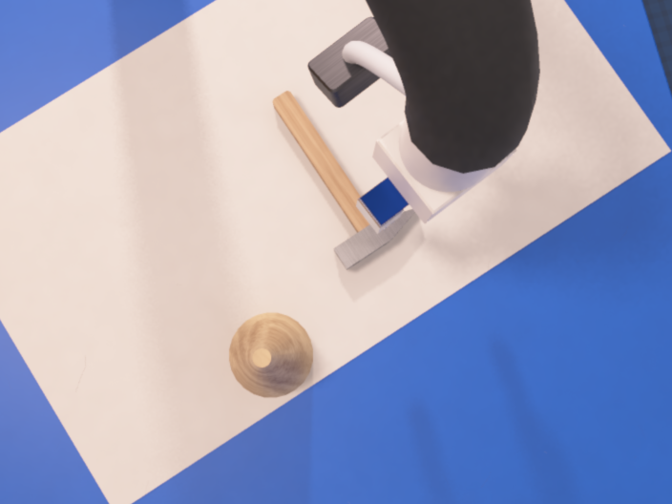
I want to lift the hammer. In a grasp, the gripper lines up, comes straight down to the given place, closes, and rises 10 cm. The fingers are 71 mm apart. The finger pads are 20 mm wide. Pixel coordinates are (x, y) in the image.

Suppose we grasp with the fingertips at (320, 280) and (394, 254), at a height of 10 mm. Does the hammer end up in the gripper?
No
